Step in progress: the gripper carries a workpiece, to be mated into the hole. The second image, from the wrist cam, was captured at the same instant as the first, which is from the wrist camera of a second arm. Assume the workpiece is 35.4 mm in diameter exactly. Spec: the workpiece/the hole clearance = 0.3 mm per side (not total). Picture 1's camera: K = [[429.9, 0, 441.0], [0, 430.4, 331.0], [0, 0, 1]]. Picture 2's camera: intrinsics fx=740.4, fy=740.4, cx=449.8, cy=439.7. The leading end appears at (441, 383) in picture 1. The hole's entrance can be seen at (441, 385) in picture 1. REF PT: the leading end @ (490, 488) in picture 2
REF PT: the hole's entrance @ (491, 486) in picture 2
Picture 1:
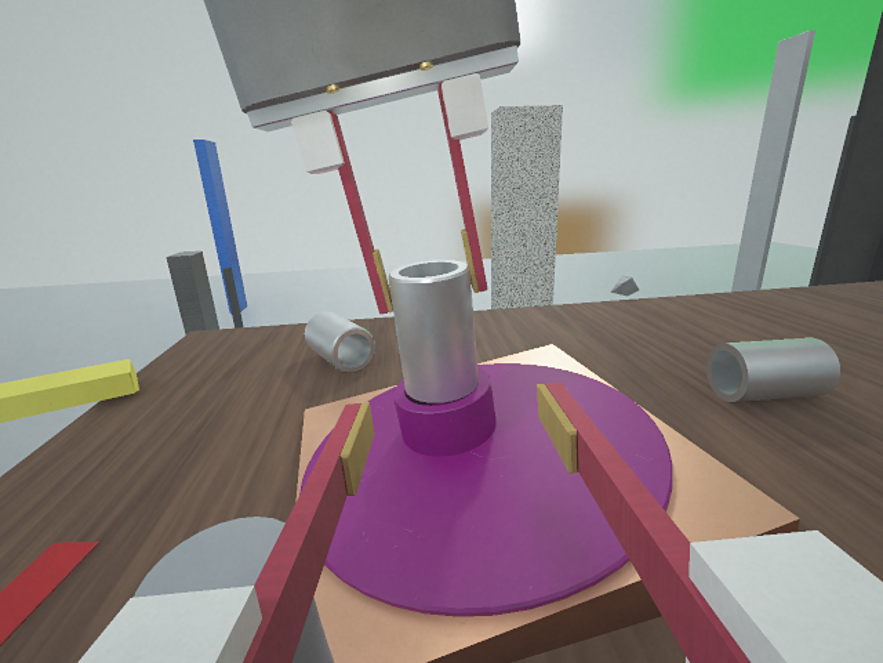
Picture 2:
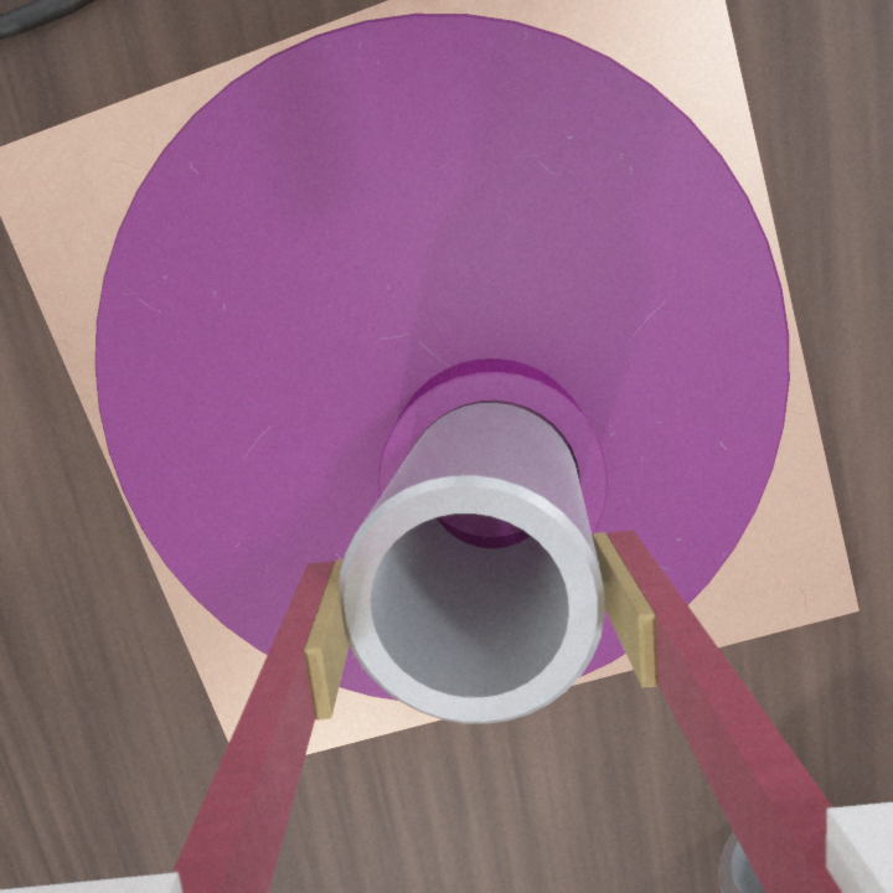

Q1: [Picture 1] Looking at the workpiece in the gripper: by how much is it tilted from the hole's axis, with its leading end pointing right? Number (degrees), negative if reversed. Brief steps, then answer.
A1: Leading end at (441, 383)
50 mm back along its center line: (430, 282)
If it were straight, that would be at (423, 282)
The difference has a component of 6.6 px right
At about 2.29 px/mm, that's 6.6 / 2.29 = 2.9 mm
Its back end leans asin(2.9 / 50) = 3° that way, so its leading end points left
Answer: -3
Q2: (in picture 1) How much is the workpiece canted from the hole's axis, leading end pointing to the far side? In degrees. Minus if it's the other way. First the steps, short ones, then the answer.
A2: If it were straight, the workpiece would be seen about 62° from end-on
It's seen about 61° from end-on
Its back end leans 62 - 61 = 1° to the near side, so its leading end points to the far side
Answer: 1
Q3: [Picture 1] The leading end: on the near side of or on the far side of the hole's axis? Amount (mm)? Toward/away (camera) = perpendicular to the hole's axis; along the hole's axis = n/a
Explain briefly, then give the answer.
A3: Picture 1: leading end at (441, 383), hole at (441, 385)
Picture 2: leading end at (490, 488), hole at (491, 486)
Let g be the gap along the axis, d the offset away from picture 1's camera, and s the offset to the right in picture 1
s ≈ 0.3 mm
In picture 1 it looks 1.0 mm out along the axis: 0.88 g + 0.47 d = 1.0
In picture 2 it looks 0.3 mm out along the axis: 0.29 g + 0.95 d + 0.1 s = 0.3
Solving: g = 1.2 mm, d = -0.1 mm
Answer: near side, 0.1 mm
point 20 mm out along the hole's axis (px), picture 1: (434, 347)
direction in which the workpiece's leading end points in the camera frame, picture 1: [0.10, 0.92, 0.37]
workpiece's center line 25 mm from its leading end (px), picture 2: (482, 529)
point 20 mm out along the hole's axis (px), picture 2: (493, 518)
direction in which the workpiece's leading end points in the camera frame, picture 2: [0.10, -0.22, 0.97]
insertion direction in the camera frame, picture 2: [0.05, -0.23, 0.97]
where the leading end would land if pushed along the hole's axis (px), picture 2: (490, 486)
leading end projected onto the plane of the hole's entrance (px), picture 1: (442, 385)
